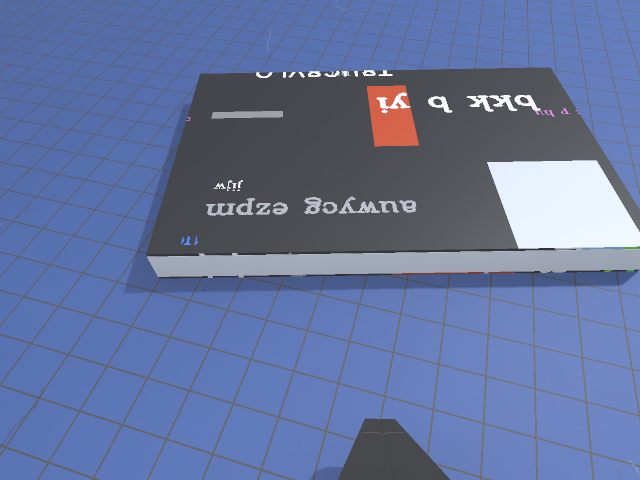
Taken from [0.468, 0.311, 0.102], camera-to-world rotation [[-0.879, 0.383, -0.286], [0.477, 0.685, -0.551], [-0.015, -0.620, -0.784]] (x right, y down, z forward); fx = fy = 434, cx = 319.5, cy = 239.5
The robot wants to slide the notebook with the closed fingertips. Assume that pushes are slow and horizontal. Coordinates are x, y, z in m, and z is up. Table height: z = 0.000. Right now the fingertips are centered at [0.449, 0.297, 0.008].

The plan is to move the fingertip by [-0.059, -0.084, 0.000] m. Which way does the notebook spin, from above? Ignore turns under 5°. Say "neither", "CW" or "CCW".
neither

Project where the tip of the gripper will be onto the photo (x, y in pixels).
[387, 129]

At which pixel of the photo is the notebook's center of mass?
[384, 156]
